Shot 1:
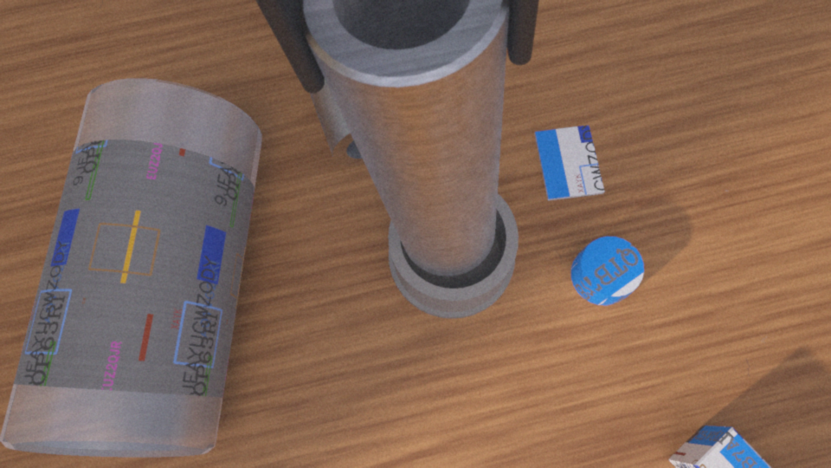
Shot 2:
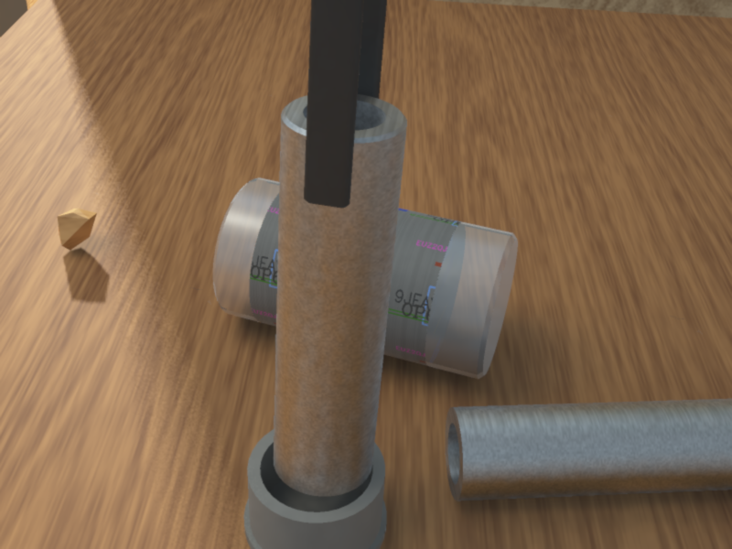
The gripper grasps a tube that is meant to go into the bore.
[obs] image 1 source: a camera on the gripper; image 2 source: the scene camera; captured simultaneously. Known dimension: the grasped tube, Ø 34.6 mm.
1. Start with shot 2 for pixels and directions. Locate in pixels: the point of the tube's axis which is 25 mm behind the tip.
(326, 404)

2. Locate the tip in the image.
(323, 459)

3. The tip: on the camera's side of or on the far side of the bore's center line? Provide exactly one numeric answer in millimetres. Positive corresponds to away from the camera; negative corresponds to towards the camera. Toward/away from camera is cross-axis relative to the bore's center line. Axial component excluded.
1.4

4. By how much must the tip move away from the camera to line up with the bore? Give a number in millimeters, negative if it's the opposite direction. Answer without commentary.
-1.4

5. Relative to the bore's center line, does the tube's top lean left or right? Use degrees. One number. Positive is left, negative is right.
-2

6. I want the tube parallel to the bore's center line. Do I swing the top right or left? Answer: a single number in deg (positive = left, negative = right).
2

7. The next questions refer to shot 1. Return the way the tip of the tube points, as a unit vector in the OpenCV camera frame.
[0.11, 0.30, 0.95]

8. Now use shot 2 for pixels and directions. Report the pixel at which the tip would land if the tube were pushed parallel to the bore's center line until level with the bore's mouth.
(322, 464)

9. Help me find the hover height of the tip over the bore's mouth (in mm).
2.3

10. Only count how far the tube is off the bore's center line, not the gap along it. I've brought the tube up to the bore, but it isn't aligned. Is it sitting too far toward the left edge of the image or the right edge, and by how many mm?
The right edge, 2.2 mm

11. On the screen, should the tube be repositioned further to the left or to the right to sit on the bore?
It should be repositioned further to the left.

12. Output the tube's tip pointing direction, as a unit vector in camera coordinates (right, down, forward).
[-0.07, 0.85, 0.53]

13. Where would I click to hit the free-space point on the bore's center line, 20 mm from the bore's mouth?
(317, 426)

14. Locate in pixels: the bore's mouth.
(316, 467)

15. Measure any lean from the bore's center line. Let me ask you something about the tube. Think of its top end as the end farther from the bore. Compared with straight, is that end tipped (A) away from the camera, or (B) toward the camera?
A

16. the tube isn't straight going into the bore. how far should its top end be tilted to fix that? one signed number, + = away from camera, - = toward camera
-4°

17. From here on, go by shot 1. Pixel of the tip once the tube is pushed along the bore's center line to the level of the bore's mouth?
(447, 232)

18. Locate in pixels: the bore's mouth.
(453, 236)

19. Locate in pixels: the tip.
(447, 230)

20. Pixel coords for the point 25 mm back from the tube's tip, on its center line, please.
(443, 207)

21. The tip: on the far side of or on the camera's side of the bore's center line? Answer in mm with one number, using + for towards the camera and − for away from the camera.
-1.5

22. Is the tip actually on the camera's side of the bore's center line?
no

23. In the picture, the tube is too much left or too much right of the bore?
Too much left
